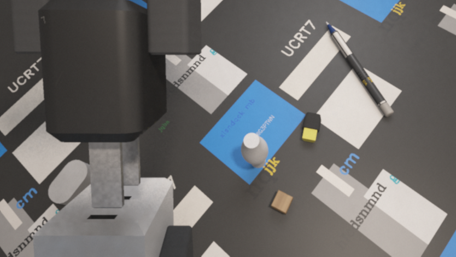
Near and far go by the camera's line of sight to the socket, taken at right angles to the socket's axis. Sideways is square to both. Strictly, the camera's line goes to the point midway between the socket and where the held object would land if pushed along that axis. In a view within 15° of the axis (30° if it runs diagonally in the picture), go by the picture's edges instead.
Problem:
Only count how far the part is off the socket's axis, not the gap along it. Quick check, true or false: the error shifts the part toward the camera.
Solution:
True
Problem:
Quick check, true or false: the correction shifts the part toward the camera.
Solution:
False
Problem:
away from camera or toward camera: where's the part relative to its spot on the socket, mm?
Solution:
toward camera, 22 mm
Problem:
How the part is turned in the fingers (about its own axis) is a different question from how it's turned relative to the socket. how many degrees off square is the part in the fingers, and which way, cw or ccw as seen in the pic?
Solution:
6° ccw
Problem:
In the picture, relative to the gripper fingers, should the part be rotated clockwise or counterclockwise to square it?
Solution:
It should be rotated clockwise.
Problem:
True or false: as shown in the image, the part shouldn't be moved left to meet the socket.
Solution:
False
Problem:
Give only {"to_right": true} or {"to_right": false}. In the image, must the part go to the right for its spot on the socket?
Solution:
{"to_right": false}
